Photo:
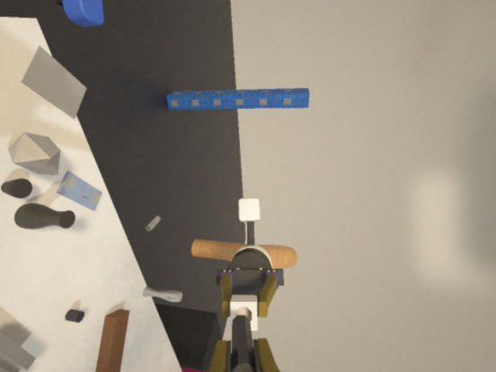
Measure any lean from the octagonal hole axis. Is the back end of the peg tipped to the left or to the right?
right
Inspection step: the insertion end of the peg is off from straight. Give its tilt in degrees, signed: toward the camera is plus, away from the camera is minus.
3.4°
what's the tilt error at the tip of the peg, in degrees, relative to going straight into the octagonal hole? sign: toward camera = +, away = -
+3.4°
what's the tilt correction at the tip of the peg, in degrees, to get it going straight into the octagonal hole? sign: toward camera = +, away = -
-3.4°
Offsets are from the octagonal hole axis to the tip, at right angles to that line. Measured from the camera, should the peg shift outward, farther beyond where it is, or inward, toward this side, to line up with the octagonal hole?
Outward
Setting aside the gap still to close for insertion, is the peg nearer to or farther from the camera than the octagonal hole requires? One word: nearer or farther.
nearer
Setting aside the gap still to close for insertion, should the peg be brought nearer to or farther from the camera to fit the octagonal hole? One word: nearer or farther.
farther
